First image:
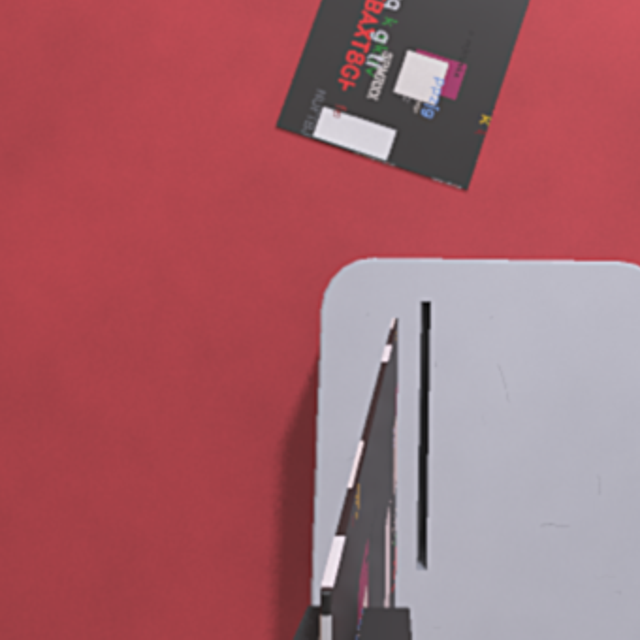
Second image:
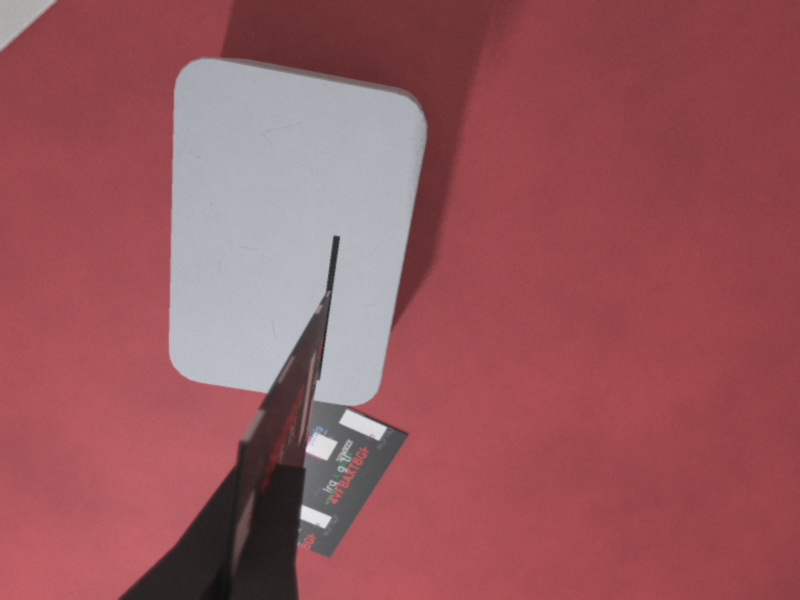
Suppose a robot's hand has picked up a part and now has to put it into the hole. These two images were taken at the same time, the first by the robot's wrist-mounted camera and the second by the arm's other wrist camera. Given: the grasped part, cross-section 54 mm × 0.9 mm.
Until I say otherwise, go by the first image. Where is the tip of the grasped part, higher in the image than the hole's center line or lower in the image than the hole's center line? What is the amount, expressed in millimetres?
0 mm
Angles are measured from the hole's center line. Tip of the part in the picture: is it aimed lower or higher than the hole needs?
higher
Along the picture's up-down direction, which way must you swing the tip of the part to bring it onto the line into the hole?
Downward
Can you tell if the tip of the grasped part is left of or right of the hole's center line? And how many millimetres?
Left, 3 mm
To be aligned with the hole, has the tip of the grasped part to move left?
No
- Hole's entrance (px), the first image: [423, 432]
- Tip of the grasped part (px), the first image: [394, 480]
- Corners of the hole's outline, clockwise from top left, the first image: [420, 301], [430, 301], [426, 569], [416, 569]
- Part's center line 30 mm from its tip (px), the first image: [379, 572]
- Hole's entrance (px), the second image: [326, 311]
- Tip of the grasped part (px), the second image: [313, 388]
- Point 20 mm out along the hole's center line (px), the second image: [317, 337]
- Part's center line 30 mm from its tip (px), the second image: [295, 439]
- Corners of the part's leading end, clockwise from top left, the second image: [326, 295], [329, 296], [302, 476], [298, 475]
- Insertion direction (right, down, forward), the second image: [0.01, -0.38, 0.92]
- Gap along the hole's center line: 49 mm
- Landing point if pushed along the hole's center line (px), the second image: [335, 313]
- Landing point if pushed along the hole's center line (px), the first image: [408, 431]
